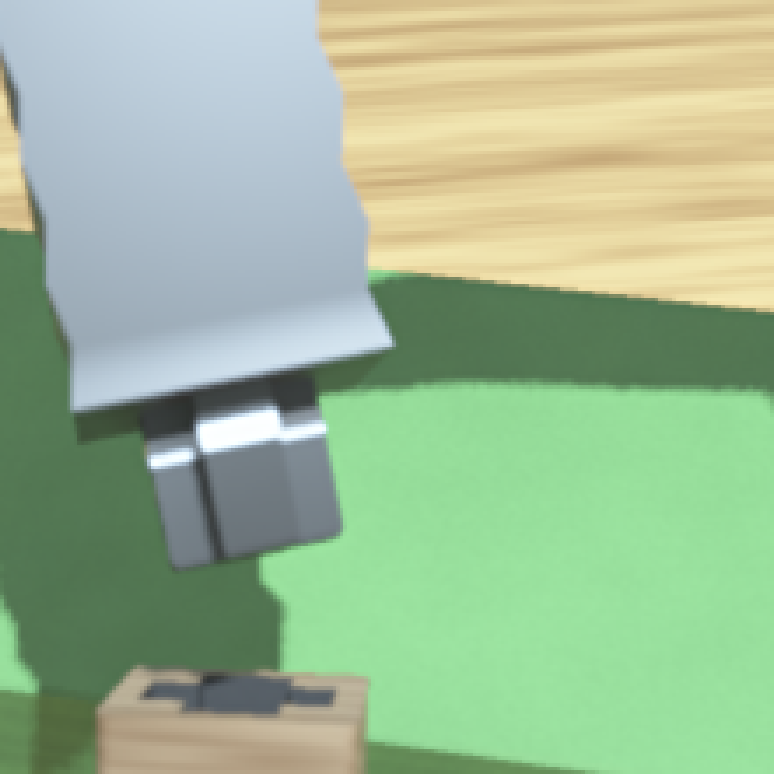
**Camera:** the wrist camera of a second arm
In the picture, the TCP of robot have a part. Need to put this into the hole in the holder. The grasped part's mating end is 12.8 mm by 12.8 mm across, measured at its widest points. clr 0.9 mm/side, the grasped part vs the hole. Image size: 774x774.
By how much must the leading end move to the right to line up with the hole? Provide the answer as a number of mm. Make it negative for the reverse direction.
-1.1
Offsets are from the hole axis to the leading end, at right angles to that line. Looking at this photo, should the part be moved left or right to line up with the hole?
It should be moved left.
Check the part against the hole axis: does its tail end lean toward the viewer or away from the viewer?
away
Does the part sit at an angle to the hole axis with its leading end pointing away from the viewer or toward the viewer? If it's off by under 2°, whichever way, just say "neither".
toward
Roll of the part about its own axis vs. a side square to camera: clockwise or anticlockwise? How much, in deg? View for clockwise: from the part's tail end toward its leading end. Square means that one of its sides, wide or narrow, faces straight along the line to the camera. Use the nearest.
5° anticlockwise
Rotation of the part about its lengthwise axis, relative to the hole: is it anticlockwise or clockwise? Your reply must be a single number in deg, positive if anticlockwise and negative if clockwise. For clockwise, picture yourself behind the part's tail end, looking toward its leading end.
+11
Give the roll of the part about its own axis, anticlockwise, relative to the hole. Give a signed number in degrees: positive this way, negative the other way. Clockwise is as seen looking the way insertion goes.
+11
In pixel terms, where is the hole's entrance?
[239, 694]
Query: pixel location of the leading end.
[256, 554]
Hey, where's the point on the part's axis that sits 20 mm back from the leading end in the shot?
[201, 286]
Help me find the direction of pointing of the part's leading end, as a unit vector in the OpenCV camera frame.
[0.20, 0.98, 0.05]
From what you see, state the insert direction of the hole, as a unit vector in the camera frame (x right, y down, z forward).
[-0.01, 0.97, 0.22]
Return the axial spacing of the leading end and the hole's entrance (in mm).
10.9
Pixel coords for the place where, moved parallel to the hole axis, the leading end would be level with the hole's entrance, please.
[253, 699]
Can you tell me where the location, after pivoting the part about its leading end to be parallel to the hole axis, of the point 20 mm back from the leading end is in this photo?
[263, 275]
